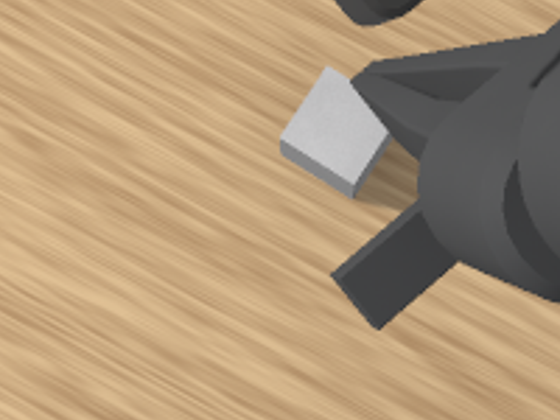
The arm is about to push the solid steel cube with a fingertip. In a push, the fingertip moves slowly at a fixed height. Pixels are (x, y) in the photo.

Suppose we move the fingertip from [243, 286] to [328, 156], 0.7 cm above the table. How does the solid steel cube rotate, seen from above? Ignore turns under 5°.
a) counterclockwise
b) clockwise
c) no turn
c
